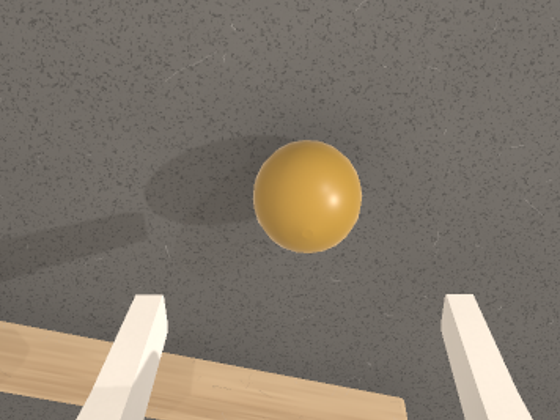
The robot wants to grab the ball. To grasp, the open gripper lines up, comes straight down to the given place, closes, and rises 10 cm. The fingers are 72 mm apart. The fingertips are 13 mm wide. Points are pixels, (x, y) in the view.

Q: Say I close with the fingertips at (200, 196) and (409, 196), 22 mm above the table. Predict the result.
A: It's held firmly, and lifts cleanly.
